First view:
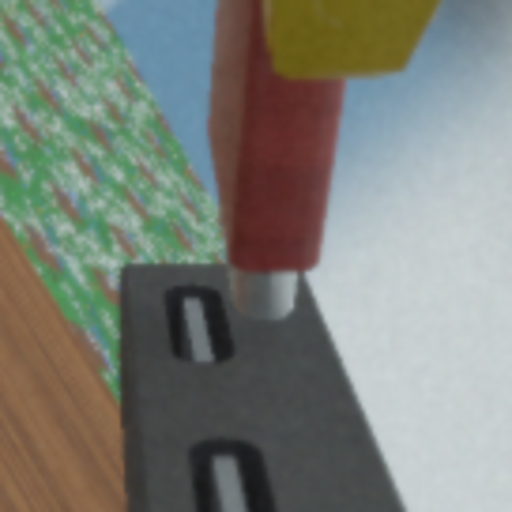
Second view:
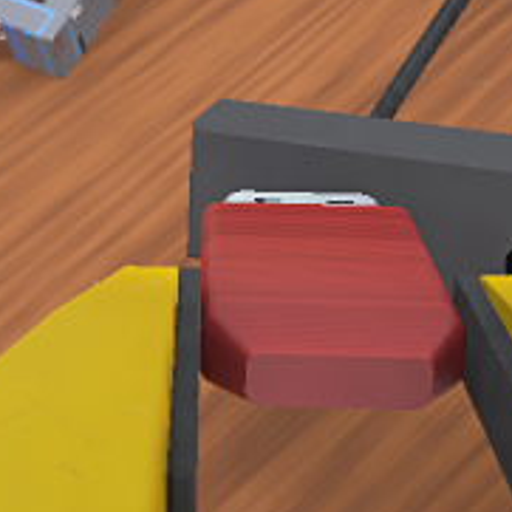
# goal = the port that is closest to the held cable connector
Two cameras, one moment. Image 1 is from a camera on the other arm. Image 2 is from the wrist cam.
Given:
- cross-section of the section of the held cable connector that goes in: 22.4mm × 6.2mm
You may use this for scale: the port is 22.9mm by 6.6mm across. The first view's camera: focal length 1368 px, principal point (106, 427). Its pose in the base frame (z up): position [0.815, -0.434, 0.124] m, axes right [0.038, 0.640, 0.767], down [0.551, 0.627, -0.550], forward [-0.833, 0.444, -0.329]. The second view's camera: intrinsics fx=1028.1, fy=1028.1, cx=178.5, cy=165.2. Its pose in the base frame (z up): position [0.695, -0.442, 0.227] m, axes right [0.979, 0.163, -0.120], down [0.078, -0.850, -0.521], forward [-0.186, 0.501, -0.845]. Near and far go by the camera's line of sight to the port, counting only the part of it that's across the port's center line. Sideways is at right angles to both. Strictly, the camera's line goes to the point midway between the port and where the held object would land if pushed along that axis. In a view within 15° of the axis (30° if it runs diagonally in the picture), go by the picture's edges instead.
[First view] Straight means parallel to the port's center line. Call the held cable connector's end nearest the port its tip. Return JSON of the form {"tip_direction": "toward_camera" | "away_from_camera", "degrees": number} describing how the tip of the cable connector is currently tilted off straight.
{"tip_direction": "away_from_camera", "degrees": 17}

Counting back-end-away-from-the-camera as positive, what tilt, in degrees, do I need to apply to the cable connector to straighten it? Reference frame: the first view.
17 degrees

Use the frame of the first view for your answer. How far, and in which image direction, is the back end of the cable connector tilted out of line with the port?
2° to the right

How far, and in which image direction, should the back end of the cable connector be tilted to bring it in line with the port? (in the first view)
2° to the left

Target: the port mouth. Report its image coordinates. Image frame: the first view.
(197, 321)

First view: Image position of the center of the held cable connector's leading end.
(253, 255)

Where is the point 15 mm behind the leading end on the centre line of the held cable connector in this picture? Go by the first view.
(266, 131)

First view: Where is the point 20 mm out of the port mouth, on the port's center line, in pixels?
(204, 138)

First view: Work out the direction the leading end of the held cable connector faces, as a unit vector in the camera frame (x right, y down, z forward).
[-0.01, 0.73, 0.69]

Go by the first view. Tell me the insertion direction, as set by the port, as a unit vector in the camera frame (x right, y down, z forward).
[0.00, 0.90, 0.44]

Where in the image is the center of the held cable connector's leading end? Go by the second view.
(300, 212)

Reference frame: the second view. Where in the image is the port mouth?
(310, 231)

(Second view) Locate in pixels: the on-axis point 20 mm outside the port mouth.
(278, 285)

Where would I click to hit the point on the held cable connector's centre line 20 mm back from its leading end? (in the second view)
(313, 272)

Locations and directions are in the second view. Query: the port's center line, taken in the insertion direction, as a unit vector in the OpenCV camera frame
[0.32, -0.30, 0.90]

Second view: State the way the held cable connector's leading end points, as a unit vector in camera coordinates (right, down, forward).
[0.03, -0.32, 0.95]

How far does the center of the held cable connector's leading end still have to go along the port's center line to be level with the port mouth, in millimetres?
7 mm

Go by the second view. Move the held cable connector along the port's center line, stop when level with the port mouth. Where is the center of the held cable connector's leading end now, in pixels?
(311, 195)

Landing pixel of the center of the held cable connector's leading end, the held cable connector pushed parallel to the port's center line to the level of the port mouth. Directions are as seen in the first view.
(250, 320)
